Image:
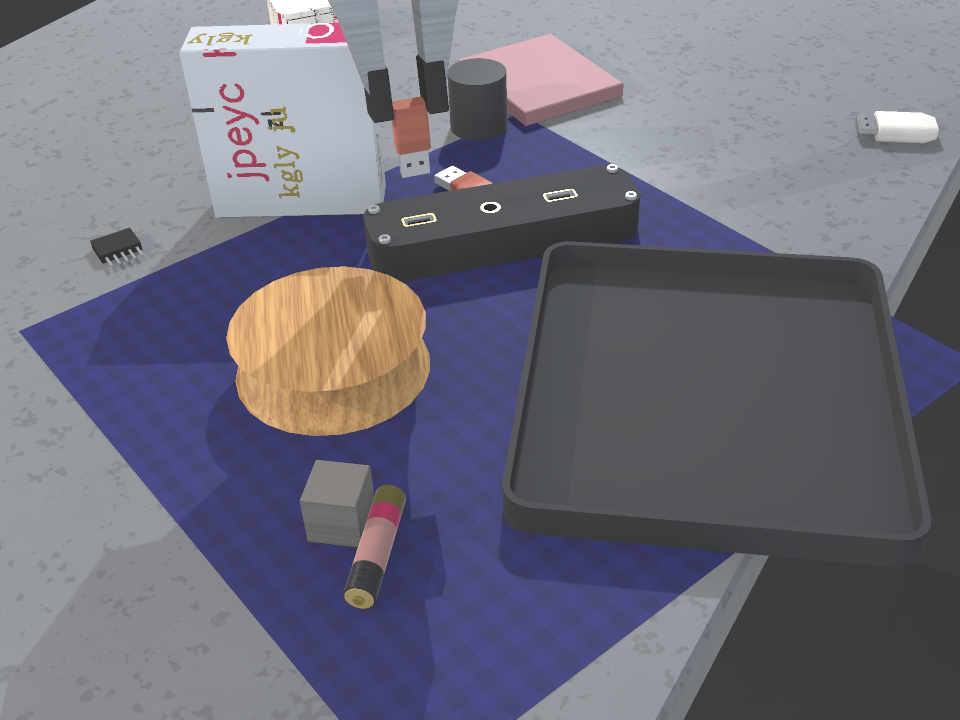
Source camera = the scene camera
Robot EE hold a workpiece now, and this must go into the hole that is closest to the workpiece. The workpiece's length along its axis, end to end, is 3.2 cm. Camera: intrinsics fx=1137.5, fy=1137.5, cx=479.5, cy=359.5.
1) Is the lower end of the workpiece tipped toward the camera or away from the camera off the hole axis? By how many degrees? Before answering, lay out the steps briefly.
If it were straight, the workpiece would be seen about 59° from end-on
It's seen about 59° from end-on
Its upper end leans 59 - 59 = 0°
Answer: 0°

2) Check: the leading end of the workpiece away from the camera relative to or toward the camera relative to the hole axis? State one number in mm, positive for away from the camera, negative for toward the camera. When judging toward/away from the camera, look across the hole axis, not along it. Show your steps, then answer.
Lower end at [415, 173], hole at [419, 219]
Gap along the axis ≈ 21.0 mm
Pushed straight in, it lands at [418, 215]
Its miss has a component of 4.5 px away from the camera
Scale that way ≈ 1.28 px/mm
Offset = 4.5 / 1.28 = 3.5 mm
Answer: 3.5

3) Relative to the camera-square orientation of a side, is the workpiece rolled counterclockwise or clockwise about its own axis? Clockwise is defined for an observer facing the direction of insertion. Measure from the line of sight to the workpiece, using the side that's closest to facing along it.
Counterclockwise

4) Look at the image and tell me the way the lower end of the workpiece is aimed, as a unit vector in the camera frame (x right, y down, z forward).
[0.05, 0.76, 0.65]

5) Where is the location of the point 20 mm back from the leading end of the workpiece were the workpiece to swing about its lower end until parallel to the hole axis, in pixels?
[411, 130]
